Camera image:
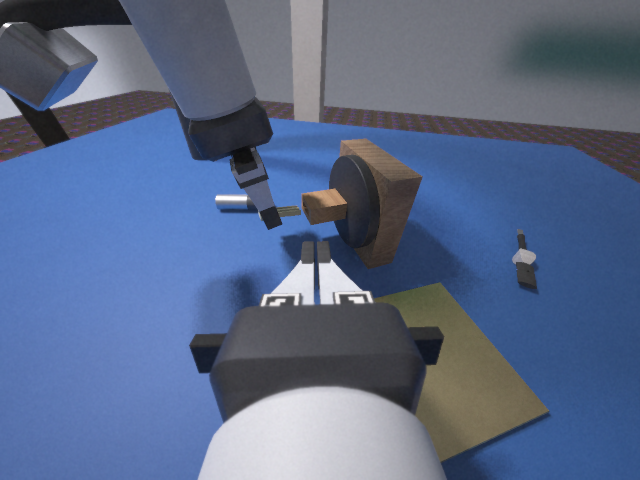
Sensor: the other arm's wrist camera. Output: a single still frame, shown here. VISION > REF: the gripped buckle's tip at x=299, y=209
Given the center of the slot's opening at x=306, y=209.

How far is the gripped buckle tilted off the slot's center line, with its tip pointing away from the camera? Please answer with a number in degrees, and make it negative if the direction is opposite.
1
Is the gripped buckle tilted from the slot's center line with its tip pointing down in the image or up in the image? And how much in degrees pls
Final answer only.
Down, 3°
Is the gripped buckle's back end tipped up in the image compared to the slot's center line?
Yes
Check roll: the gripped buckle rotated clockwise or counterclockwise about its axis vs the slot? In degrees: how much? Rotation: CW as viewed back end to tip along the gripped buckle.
Can't tell exactly from this view: somewhere between 3° clockwise and 26° counterclockwise. I'd look again from closer, or from another side.
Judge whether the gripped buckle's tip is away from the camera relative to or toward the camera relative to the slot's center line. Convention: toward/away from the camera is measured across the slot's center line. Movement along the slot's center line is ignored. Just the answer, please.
Away
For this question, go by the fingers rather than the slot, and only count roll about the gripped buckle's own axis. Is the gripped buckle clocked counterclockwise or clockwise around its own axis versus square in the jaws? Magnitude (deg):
Unclear from this view: probably between 1° counterclockwise and 30° counterclockwise. A closer look or another angle would help.
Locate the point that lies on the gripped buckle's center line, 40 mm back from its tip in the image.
x=263, y=213
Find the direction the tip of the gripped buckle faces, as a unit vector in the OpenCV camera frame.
[0.94, -0.14, 0.30]
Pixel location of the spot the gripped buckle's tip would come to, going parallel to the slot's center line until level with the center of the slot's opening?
x=302, y=209
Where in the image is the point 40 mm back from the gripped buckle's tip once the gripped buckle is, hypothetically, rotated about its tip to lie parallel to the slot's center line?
x=263, y=216
